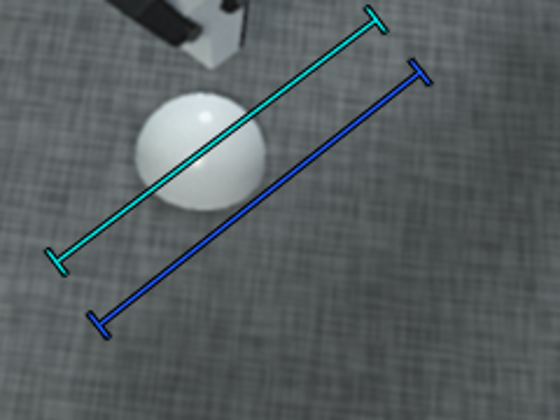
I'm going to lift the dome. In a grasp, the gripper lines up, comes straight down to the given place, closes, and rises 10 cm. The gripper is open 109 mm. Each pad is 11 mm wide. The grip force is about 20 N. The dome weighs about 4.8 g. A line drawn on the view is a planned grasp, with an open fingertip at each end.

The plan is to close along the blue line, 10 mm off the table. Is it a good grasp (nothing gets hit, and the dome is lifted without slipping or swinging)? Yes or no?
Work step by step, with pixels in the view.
Open fingertips: (98, 325) and (420, 72)
Way in: clear.
Between the pads: nothing. They close 5 mm to the side of it.
Answer: No
